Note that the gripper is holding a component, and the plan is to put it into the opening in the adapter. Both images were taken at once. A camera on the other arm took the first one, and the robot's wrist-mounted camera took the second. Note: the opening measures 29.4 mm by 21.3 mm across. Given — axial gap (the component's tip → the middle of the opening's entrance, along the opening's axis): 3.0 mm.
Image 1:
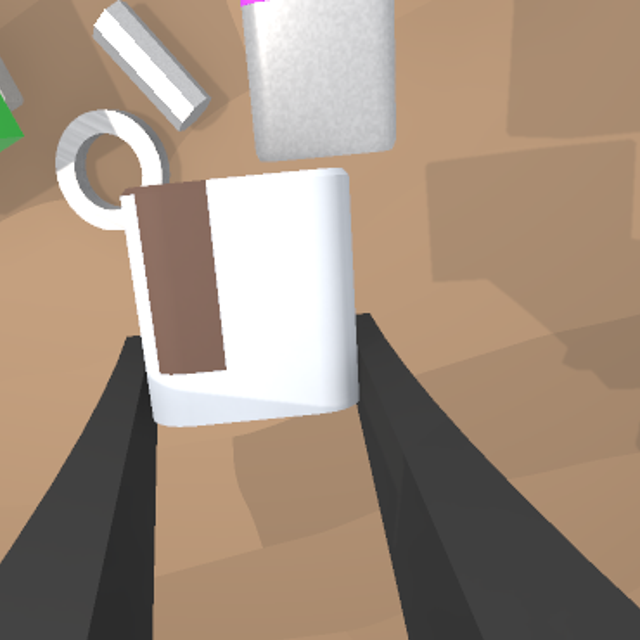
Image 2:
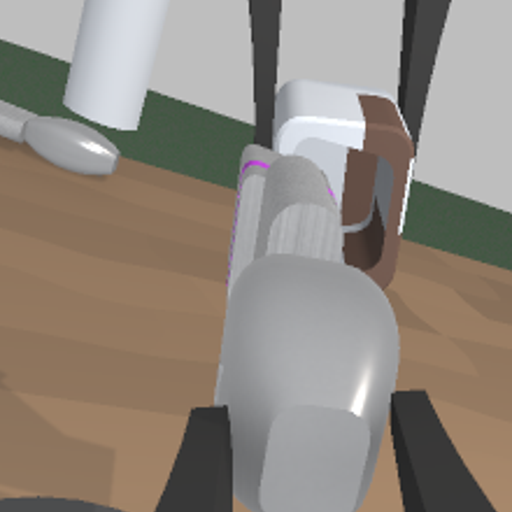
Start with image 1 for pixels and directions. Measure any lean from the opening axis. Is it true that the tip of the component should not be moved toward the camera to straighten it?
No
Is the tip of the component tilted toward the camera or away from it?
away
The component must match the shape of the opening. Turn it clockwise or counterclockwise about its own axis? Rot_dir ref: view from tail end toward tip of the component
counterclockwise
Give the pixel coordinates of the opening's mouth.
(234, 180)
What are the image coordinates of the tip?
(321, 150)
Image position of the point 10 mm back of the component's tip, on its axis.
(316, 71)
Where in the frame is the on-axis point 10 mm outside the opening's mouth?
(226, 104)
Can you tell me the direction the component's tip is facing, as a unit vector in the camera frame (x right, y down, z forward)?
[0.10, 0.90, 0.43]
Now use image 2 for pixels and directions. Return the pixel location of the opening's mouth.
(338, 212)
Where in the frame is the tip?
(277, 215)
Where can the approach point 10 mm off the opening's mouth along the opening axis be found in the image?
(341, 230)
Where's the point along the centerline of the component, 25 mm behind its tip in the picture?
(282, 249)
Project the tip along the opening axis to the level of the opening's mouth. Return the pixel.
(277, 210)
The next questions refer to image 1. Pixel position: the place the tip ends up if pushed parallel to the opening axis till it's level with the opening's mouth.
(322, 172)
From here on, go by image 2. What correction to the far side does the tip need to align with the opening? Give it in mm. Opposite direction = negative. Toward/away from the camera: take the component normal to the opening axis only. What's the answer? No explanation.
1.8
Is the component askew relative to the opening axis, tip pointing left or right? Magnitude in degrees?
2.3° left
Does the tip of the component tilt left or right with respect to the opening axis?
left
